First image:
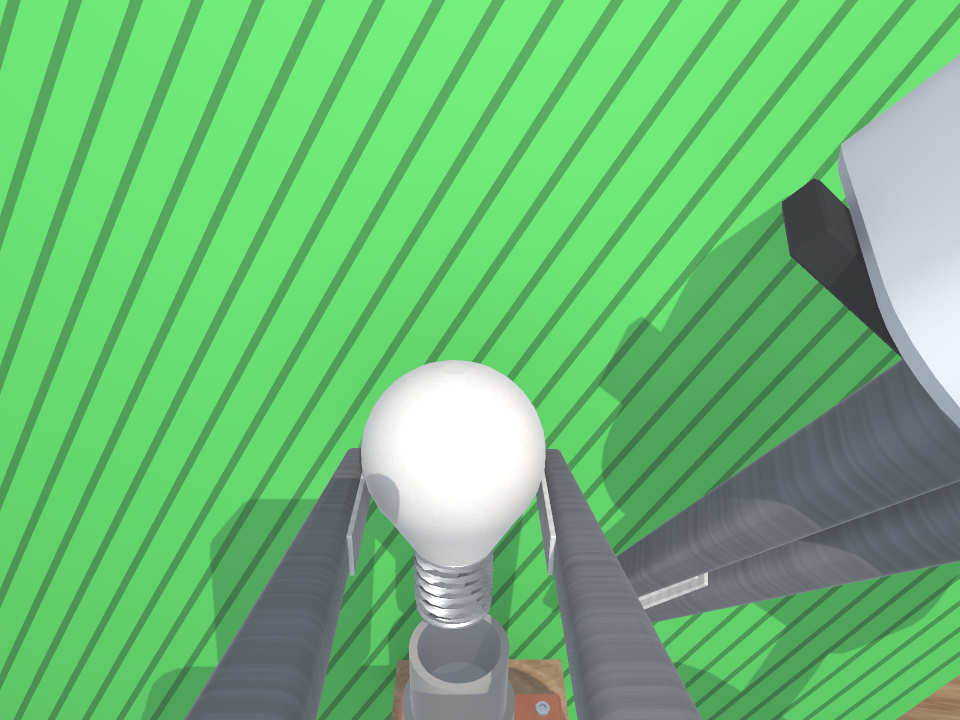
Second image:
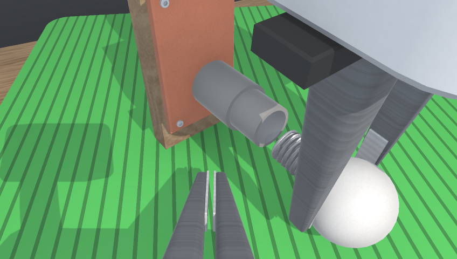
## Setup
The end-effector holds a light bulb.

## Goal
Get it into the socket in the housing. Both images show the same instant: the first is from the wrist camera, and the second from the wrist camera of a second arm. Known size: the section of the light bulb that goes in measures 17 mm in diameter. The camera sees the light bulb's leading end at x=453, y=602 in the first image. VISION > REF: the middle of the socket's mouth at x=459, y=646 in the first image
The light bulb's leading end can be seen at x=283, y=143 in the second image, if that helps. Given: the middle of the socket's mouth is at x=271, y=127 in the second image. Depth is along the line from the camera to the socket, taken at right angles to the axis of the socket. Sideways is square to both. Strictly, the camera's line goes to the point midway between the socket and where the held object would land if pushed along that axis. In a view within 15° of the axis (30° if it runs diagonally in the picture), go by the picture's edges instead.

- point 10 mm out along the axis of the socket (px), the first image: x=459, y=614
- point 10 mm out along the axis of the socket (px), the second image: x=287, y=139
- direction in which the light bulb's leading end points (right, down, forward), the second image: [-0.62, -0.60, 0.50]
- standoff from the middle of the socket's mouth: 7 mm
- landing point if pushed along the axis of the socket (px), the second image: x=272, y=134
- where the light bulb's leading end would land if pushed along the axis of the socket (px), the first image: x=453, y=625
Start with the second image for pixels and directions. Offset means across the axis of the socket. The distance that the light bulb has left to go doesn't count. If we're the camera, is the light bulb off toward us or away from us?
away from us
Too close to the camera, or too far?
Too far.
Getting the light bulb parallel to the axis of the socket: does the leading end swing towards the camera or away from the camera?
away
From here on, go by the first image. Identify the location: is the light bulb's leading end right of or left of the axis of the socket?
left
